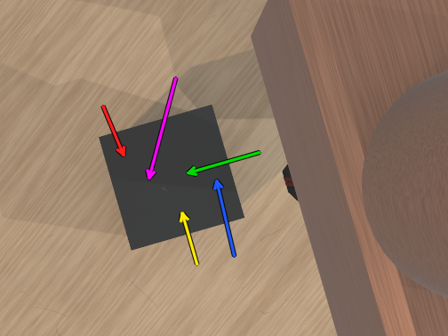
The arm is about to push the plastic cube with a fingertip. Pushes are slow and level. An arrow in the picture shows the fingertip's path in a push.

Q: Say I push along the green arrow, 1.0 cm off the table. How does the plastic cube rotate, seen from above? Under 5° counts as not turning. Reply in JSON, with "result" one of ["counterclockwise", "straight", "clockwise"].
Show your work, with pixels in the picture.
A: The push goes from [259, 152] to [188, 172].
In the picture, it goes mostly left.
The center of mass is at [172, 177].
The push's line passes through the center of mass.
Pushing left, through the center of mass, slides it with almost no turn.
Answer: {"result": "straight"}
